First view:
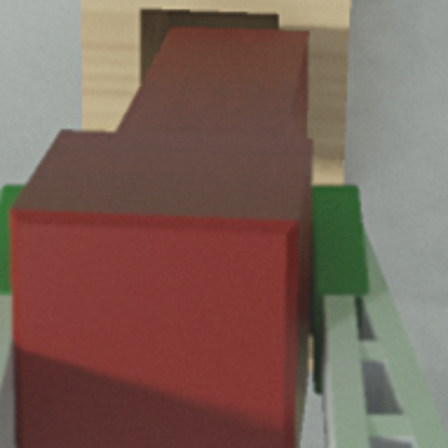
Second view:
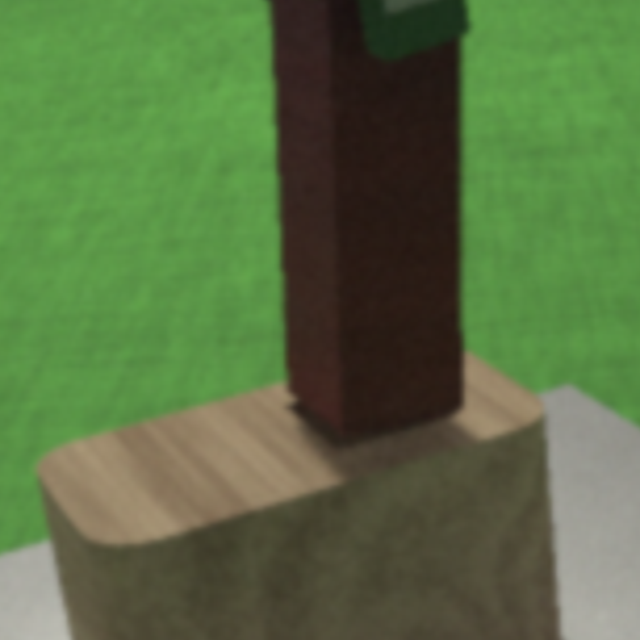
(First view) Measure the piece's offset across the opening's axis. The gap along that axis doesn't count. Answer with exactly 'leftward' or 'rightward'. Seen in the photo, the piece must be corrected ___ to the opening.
leftward
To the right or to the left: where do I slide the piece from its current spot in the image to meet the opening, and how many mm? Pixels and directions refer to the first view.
To the left, 5 mm
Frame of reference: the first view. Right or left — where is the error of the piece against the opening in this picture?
Right
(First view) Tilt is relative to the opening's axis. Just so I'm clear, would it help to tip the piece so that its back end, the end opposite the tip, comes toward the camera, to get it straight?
No
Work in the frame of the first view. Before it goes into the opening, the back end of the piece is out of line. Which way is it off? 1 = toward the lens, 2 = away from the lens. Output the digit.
1
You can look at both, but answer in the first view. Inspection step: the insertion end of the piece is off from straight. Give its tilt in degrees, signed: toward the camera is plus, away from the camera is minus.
-6°
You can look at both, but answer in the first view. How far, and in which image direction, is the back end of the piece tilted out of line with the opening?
2° to the left
